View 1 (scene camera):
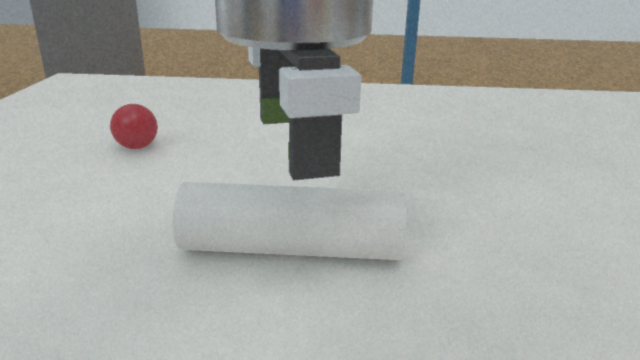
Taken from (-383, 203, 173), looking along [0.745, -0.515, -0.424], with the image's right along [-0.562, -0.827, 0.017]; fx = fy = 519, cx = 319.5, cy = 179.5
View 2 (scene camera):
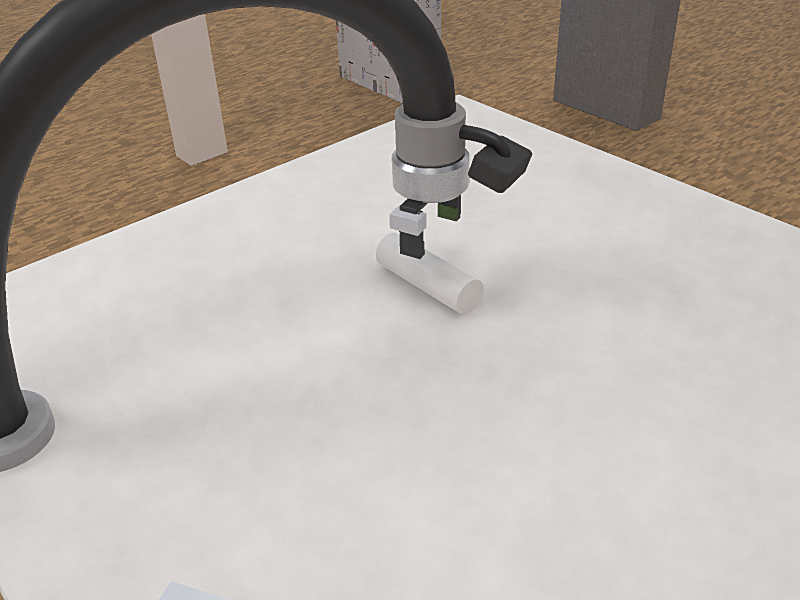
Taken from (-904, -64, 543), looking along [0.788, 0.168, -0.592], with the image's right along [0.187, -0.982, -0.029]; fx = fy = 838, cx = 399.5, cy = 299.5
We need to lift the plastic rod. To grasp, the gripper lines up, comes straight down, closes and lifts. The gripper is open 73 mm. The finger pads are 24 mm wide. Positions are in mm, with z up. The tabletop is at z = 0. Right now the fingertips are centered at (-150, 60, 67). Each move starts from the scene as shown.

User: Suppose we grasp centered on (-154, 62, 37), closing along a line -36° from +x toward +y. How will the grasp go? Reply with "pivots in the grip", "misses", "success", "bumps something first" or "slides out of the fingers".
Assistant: slides out of the fingers

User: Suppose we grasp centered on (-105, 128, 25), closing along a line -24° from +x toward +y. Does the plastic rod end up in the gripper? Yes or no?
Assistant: No

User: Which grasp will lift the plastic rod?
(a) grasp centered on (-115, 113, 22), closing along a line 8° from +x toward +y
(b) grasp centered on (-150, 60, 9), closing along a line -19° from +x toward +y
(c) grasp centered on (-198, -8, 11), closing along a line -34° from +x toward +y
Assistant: (b)

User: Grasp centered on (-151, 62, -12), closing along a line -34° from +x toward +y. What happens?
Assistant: A finger hits the table on the way in.

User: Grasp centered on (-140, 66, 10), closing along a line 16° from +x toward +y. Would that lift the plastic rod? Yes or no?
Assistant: No

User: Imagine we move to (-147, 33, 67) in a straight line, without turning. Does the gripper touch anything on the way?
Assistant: No.

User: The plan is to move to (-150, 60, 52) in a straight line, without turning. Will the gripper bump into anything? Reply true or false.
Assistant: false
